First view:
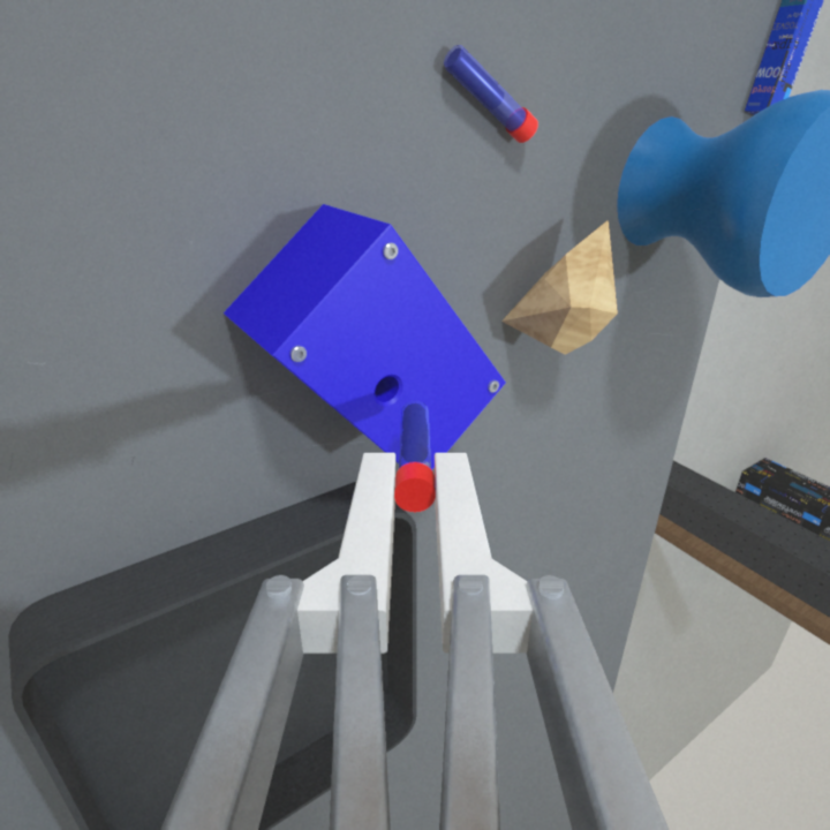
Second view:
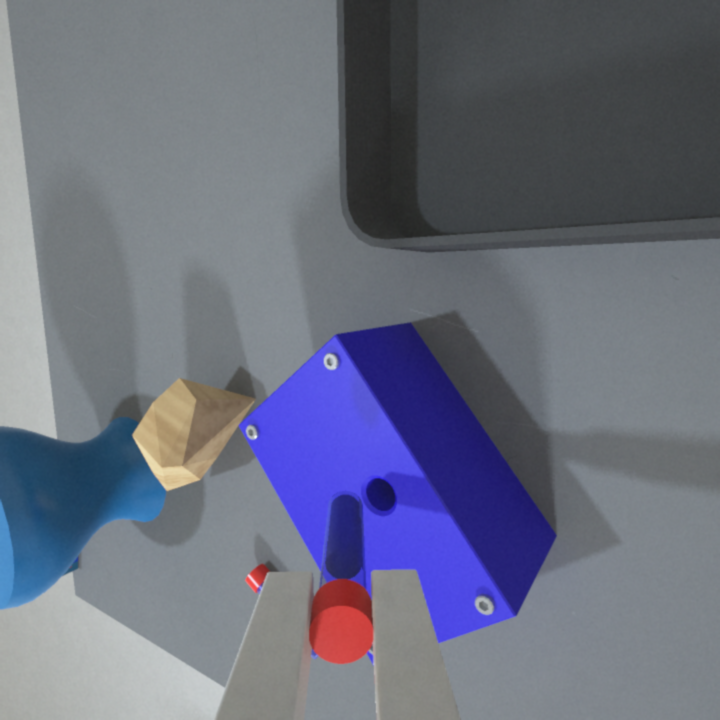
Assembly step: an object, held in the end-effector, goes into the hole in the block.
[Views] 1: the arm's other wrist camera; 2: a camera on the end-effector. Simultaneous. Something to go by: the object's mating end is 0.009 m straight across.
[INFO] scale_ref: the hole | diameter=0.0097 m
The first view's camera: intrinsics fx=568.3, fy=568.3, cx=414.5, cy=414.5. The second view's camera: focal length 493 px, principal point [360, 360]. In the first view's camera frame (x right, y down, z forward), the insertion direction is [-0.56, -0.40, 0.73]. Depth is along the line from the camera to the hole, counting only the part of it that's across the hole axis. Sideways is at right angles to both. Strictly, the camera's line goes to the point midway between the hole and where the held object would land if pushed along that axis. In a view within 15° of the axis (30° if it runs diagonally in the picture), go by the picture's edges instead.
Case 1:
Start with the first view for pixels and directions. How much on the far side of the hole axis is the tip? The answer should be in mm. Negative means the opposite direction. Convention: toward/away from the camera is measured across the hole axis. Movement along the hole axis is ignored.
2.8

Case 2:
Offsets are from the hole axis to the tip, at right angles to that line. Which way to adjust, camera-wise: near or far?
Near.

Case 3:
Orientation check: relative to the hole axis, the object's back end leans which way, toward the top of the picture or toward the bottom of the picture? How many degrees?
22° down

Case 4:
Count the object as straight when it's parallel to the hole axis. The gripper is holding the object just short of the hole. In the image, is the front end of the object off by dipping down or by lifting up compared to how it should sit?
up

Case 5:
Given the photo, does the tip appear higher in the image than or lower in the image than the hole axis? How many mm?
0.6 mm lower

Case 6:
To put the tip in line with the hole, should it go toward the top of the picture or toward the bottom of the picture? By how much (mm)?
0.6 mm up

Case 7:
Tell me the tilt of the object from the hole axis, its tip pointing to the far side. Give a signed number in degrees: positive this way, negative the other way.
26
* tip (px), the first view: [414, 411]
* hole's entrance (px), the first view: [388, 390]
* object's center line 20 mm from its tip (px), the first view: [414, 442]
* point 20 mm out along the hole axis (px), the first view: [421, 413]
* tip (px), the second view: [345, 505]
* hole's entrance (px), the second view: [378, 495]
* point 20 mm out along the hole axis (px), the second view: [336, 525]
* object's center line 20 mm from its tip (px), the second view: [344, 547]
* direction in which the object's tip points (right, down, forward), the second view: [-0.01, -0.17, 0.99]
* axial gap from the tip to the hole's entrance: 13.9 mm
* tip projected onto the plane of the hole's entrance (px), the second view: [373, 486]
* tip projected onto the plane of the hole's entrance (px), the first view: [392, 395]

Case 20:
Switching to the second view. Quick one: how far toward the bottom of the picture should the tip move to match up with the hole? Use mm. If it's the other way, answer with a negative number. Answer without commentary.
2.8

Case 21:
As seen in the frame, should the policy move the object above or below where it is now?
Below
